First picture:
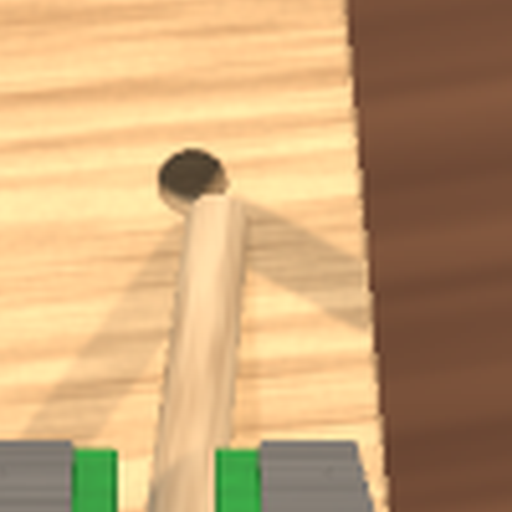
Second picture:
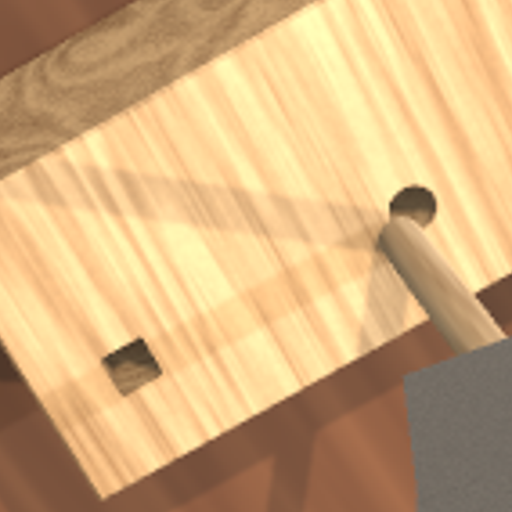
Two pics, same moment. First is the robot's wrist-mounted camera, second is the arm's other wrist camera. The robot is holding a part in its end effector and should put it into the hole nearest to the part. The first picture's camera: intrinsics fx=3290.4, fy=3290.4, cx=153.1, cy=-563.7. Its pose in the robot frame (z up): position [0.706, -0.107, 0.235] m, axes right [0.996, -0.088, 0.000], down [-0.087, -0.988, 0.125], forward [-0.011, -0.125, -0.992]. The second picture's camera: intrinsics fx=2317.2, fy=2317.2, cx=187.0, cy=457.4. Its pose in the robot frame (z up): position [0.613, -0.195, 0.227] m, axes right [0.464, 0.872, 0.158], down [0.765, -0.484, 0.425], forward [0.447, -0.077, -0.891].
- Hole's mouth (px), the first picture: [192, 184]
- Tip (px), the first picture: [216, 224]
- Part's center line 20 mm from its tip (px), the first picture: [203, 347]
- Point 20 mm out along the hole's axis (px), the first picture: [196, 303]
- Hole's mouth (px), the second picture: [412, 209]
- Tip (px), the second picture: [400, 238]
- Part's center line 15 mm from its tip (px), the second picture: [437, 288]
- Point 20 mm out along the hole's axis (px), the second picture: [469, 286]
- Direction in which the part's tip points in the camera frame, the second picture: [-0.13, -0.38, 0.92]
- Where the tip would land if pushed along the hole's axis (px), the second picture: [397, 233]
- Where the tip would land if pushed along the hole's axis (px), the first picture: [216, 217]
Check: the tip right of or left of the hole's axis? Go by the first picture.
Right
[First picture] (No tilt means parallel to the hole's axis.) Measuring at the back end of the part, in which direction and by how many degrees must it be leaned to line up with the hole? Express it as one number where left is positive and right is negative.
-3°
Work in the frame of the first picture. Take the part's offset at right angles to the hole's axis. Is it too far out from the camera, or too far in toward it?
Too far out from the camera, 2 mm.
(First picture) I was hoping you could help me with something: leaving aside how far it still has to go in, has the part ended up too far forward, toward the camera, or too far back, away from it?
back
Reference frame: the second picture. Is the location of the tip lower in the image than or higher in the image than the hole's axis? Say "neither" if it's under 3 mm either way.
neither
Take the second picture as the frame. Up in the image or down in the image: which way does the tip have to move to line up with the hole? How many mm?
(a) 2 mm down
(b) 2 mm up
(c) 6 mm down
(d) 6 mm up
b
